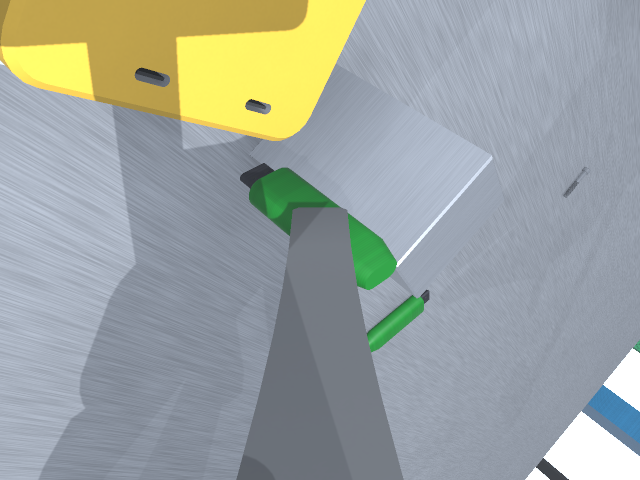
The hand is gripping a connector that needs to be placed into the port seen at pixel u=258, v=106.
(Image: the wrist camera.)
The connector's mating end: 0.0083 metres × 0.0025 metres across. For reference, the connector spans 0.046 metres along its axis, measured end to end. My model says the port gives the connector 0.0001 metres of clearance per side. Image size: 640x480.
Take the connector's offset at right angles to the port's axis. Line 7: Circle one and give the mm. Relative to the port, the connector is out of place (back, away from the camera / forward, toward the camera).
Back, away from the camera, 10.5 mm
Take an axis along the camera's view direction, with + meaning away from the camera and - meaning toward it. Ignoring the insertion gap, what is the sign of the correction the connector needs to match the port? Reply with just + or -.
-
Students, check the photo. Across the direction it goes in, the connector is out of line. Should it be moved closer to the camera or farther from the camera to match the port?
Closer
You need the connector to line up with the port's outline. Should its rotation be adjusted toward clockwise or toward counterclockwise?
It should be adjusted toward clockwise.
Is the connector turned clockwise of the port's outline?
No.
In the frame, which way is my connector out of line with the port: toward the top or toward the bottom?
bottom
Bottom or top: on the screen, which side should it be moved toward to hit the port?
top
